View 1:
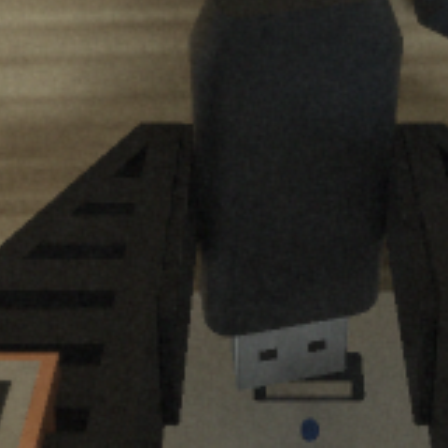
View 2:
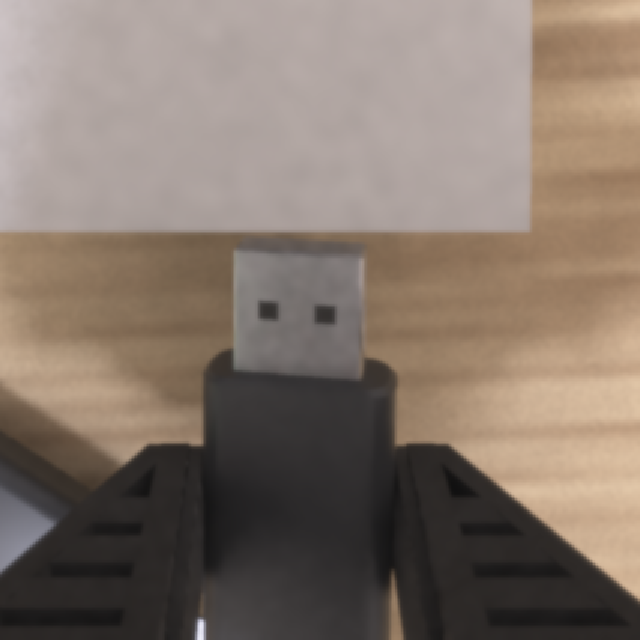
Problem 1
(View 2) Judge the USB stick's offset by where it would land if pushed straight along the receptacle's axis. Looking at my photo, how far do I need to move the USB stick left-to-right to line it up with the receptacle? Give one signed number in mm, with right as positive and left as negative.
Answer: -2 mm

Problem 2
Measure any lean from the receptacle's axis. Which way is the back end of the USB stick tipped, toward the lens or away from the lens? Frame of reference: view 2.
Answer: Away from the lens
